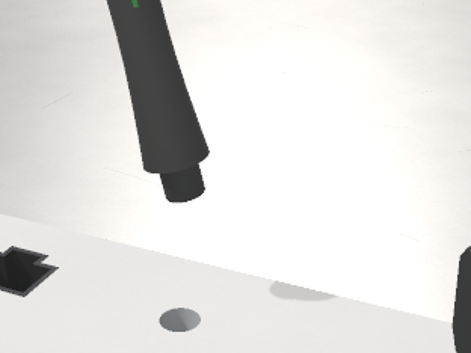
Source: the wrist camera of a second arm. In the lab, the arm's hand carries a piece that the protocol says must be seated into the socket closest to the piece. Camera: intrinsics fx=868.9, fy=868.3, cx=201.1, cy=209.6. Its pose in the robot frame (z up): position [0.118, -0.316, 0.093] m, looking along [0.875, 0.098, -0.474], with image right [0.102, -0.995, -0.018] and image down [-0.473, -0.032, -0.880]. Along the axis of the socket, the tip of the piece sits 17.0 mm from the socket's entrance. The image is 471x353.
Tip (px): (185, 194)
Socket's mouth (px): (179, 319)
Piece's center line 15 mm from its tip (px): (155, 82)
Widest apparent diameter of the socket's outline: 41 px
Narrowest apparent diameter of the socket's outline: 24 px
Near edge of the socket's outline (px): (180, 332)
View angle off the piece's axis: 68°
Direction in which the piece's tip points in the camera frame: [0.23, 0.89, 0.39]
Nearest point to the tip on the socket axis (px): (175, 207)
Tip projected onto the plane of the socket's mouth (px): (189, 304)
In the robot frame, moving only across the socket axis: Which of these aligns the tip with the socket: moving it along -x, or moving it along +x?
-x
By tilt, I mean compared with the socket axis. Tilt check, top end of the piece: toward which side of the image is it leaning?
Left
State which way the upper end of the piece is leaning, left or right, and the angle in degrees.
Left, 12 degrees
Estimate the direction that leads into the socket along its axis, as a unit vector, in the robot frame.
[0.00, 0.00, -1.00]
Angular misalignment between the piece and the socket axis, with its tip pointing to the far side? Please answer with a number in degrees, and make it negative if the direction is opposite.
-5
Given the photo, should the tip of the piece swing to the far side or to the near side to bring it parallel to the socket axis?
Far side
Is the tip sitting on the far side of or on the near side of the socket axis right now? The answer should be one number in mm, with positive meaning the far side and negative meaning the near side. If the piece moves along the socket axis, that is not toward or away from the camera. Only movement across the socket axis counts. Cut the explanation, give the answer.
3.4
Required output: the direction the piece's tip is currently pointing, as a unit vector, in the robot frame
[-0.05, -0.22, -0.97]
